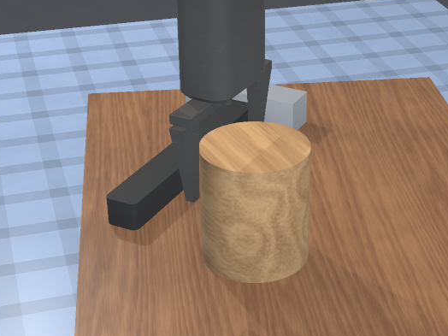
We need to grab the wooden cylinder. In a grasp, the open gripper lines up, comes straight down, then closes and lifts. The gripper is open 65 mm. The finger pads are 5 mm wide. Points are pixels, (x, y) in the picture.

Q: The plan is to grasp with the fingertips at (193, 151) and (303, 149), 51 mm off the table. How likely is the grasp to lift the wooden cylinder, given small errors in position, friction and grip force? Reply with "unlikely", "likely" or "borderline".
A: unlikely
